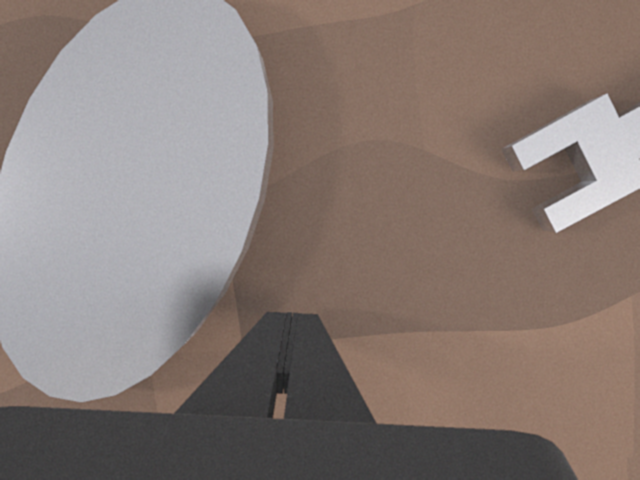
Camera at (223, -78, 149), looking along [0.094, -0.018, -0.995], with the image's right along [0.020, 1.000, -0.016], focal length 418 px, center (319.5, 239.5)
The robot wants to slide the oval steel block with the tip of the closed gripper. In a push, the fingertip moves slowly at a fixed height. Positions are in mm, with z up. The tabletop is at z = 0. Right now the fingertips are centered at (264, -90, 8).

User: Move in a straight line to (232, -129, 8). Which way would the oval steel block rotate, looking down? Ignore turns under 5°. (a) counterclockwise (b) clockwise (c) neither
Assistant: c

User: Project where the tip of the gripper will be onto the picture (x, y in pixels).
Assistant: (176, 231)

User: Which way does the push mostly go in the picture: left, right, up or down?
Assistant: left
